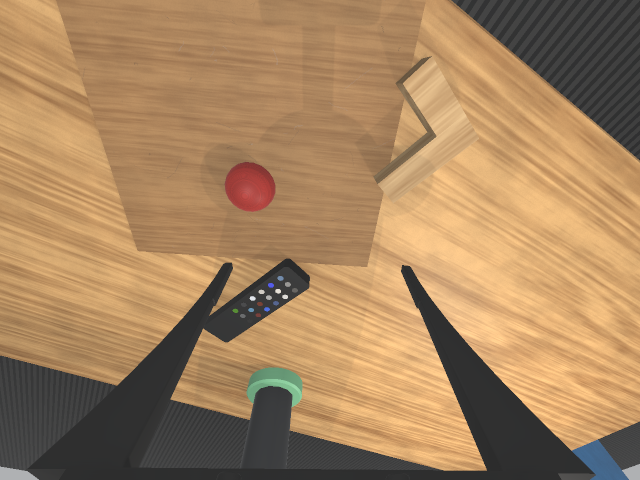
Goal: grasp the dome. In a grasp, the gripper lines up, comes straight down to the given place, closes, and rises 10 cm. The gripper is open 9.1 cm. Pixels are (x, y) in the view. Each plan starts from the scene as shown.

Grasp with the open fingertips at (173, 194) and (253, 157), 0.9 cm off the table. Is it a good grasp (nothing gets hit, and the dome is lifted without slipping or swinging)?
No

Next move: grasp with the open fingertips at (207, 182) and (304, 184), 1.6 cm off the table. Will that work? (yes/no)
no
